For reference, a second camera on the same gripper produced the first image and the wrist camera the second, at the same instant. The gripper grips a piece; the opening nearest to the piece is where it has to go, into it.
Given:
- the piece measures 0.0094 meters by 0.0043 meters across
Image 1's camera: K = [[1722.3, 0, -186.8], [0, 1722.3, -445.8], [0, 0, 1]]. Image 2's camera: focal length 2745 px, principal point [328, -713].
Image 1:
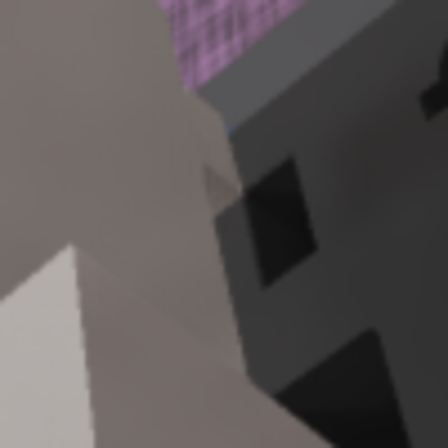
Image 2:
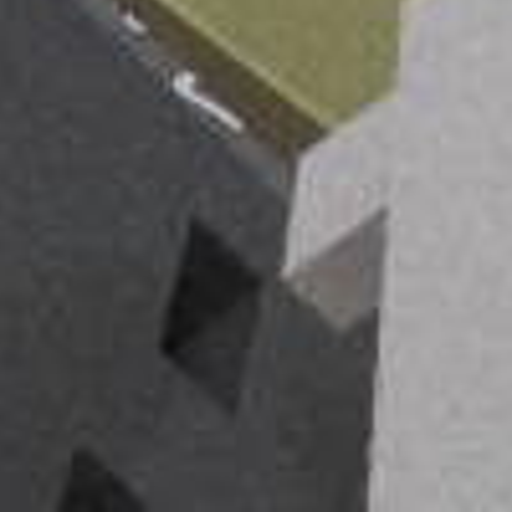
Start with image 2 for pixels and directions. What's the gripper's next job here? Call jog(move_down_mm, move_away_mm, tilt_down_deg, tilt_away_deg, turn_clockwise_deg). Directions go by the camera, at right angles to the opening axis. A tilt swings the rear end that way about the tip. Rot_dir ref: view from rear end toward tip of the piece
jog(-0.1, 0.2, -1, 0, 3)
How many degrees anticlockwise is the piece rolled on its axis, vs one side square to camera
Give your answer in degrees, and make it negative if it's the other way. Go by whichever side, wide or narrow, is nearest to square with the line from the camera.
29
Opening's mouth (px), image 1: [277, 218]
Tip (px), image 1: [212, 169]
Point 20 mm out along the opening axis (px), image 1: [99, 79]
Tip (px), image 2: [319, 242]
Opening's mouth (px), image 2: [216, 314]
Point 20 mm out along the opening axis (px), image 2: [502, 108]
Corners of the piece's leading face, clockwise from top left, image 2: [300, 156], [354, 208], [340, 333], [281, 278]
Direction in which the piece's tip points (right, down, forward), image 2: [-0.73, 0.61, 0.29]
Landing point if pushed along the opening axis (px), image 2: [215, 317]
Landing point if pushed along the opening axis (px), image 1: [277, 220]
